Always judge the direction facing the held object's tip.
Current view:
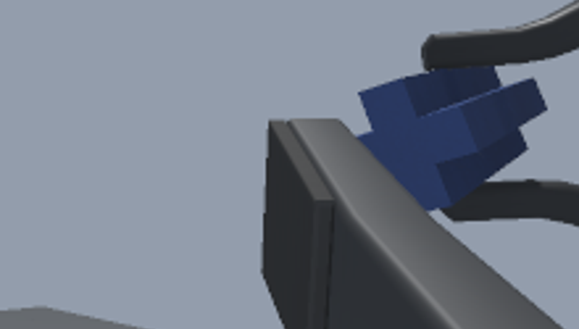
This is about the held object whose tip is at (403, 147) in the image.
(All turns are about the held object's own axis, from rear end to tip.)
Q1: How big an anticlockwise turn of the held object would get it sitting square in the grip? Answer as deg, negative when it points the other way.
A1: -16.1
